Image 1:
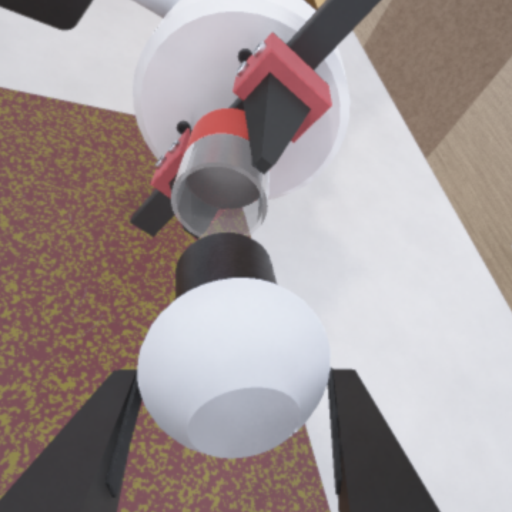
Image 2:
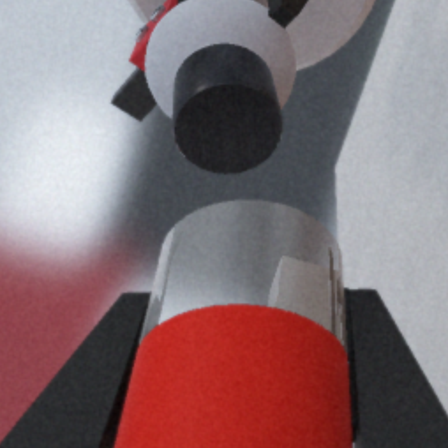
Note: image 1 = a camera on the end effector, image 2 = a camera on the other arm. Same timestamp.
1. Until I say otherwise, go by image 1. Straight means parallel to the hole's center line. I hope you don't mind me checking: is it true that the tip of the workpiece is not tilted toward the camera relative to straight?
Yes
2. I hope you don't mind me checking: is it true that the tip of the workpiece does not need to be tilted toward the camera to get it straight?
No
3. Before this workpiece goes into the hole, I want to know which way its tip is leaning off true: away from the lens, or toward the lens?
Away from the lens
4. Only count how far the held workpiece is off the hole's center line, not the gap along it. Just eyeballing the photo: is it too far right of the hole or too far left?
It's too far right.
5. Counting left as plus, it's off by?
-3.5 mm
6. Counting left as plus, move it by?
3.5 mm
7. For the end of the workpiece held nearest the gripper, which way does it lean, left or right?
right
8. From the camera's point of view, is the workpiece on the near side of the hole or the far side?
The near side.
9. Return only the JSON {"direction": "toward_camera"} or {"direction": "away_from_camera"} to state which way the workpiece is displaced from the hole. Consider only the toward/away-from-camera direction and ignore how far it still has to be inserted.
{"direction": "toward_camera"}
